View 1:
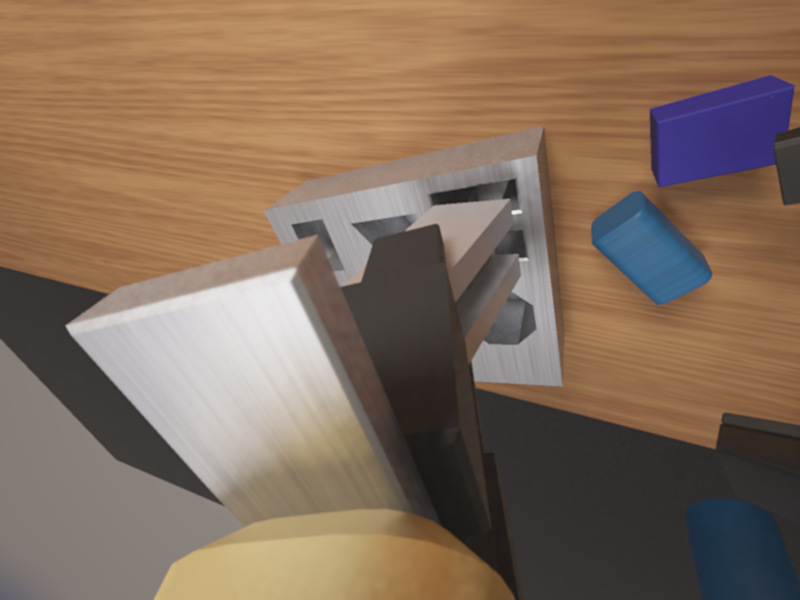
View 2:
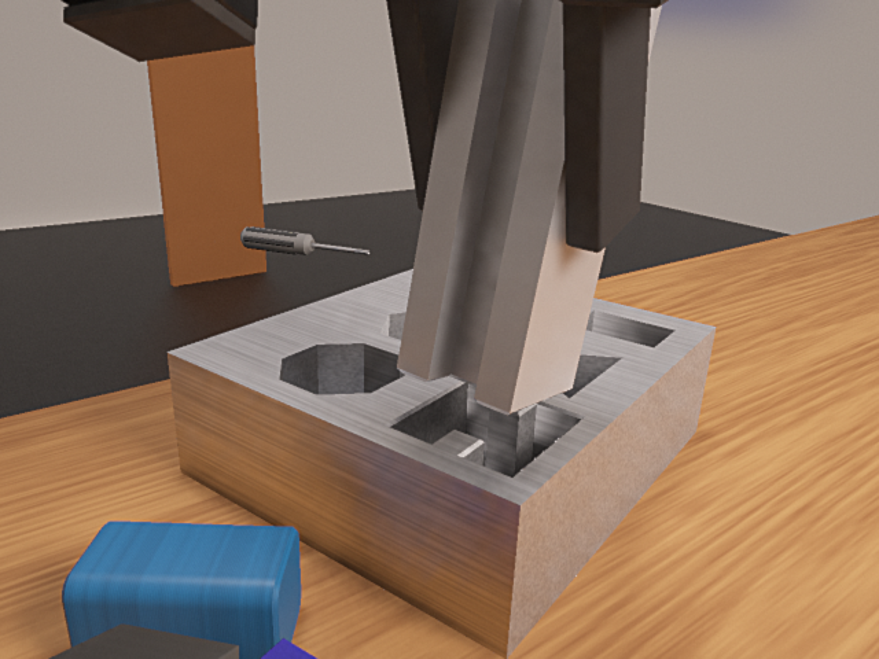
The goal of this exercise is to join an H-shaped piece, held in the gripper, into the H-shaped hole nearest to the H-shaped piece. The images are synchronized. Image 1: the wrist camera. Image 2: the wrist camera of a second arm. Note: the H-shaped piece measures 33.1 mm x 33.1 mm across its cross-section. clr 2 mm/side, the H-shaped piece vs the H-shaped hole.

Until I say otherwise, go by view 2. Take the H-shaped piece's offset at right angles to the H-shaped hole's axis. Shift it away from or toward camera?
Away
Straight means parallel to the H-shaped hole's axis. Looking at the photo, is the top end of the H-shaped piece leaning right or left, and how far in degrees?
Right, 7°
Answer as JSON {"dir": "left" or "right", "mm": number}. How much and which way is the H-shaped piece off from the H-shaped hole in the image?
{"dir": "left", "mm": 1}
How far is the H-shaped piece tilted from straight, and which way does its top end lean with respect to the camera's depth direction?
8 degrees, top end away from the camera
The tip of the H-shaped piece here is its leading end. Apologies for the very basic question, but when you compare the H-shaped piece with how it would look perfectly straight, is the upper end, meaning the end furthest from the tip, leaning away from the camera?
Yes
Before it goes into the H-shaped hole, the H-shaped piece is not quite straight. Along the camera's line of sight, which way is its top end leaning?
Away from the camera
